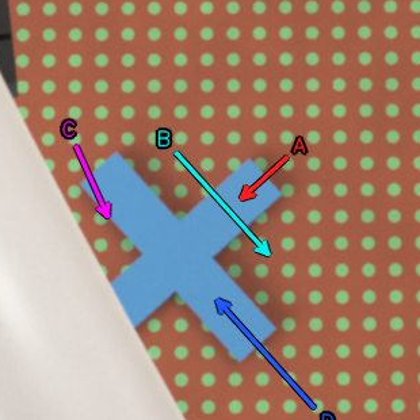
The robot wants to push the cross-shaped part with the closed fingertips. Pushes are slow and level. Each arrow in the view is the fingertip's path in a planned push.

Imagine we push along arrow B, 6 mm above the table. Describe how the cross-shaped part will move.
It slides, and turns clockwise by about 40° (seen from above).
